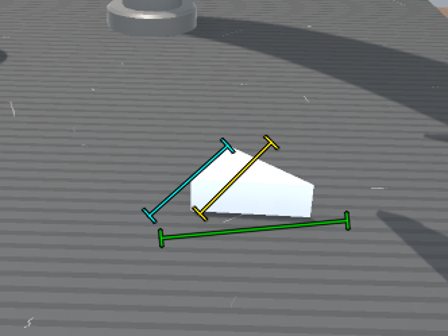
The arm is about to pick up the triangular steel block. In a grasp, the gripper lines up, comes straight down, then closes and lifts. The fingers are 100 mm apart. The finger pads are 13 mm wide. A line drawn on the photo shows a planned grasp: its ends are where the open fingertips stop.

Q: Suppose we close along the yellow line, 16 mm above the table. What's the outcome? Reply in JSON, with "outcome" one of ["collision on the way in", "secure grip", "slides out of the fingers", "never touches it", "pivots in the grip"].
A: {"outcome": "secure grip"}
